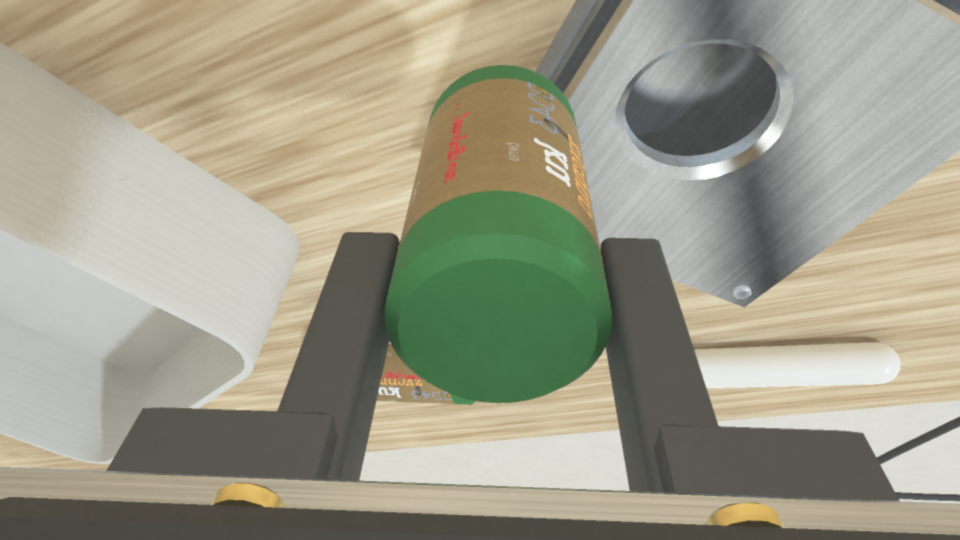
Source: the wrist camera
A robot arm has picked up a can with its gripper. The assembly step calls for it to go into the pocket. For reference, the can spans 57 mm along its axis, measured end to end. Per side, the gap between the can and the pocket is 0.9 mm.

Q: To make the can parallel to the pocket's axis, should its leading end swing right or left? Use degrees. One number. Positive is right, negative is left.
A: +6

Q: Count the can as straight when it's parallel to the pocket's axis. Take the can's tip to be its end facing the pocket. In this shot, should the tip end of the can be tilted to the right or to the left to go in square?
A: It should be tilted to the right.

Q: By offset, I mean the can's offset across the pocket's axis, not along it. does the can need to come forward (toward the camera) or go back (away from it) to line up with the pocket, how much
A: back, 8 mm

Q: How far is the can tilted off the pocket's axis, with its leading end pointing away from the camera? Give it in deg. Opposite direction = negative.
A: +12

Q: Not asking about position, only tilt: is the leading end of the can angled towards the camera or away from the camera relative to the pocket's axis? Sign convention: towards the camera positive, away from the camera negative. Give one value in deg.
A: -12

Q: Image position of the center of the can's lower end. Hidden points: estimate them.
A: x=502, y=133

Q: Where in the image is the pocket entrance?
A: x=700, y=116

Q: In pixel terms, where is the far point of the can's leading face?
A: x=509, y=187

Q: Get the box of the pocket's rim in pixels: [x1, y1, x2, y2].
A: [624, 49, 781, 172]

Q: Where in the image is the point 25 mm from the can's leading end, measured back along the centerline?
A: x=500, y=202

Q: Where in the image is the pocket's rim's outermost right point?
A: x=780, y=111

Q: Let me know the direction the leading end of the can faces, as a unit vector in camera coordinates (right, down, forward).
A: [0.05, -0.62, 0.79]

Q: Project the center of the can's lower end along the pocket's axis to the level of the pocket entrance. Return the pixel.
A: x=507, y=96
